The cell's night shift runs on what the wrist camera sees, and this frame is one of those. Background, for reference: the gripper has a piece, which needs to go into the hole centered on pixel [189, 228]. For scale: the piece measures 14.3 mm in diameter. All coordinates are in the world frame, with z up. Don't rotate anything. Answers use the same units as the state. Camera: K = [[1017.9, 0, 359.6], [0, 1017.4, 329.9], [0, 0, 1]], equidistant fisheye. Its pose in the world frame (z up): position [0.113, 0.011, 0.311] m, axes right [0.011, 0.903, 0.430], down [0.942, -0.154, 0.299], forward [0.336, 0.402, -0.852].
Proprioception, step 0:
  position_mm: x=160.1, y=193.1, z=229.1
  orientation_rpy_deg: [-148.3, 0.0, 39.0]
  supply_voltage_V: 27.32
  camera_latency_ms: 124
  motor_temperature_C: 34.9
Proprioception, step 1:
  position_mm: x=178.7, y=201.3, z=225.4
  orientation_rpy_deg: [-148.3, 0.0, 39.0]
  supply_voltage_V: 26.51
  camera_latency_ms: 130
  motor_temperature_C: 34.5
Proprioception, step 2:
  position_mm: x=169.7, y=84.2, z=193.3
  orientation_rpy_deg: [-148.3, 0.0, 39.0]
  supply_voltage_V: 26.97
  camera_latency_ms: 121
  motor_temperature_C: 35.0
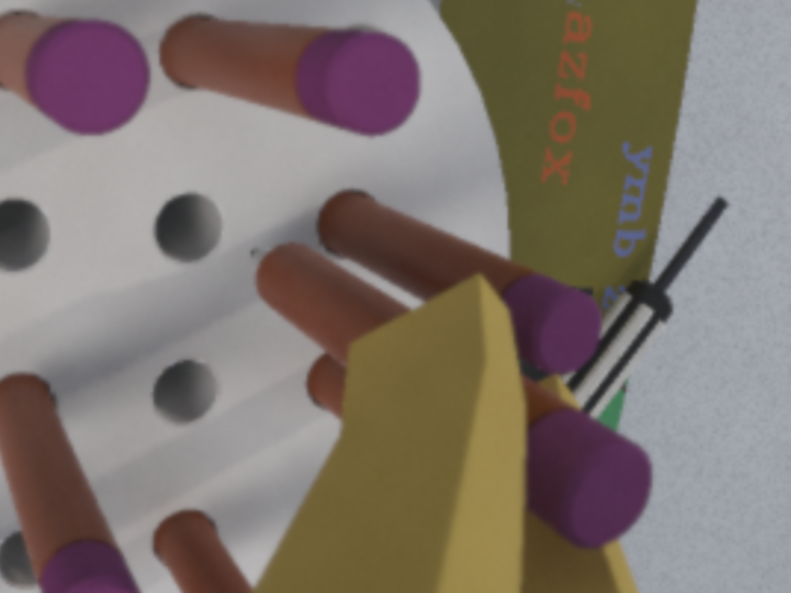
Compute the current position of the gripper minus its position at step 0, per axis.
x=9.6, y=-108.9, z=-35.8

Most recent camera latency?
121 ms

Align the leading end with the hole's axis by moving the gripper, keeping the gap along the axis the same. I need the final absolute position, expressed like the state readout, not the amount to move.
x=162.9, y=70.4, z=193.3

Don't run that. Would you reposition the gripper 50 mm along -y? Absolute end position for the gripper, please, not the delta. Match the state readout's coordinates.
x=169.7, y=34.2, z=193.3
